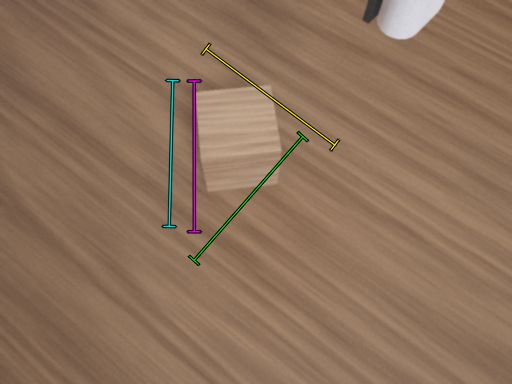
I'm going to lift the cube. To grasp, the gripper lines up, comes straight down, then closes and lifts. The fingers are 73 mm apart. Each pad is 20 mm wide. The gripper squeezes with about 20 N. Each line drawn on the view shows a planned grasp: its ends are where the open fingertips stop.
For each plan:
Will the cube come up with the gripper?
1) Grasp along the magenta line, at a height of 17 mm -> Yes
